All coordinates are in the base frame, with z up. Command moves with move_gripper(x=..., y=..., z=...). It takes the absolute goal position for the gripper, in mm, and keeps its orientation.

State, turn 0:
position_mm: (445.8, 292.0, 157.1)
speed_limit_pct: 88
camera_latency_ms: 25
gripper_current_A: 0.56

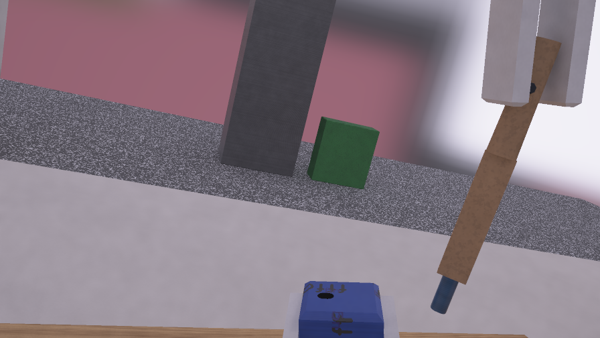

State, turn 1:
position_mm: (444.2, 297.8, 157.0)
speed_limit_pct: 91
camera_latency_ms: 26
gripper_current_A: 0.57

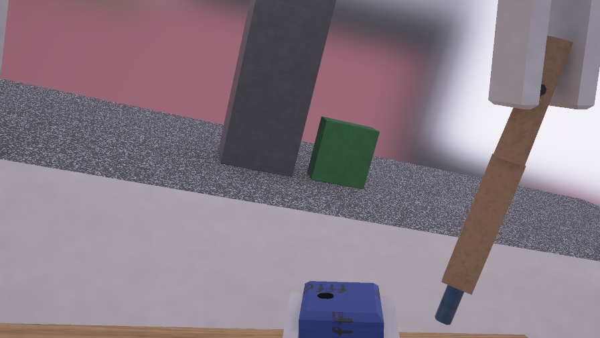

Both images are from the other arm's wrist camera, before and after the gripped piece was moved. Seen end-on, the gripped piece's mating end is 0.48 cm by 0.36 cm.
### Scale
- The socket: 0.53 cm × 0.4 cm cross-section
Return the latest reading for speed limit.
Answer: 91%
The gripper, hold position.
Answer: move_gripper(x=444.2, y=297.8, z=157.0)
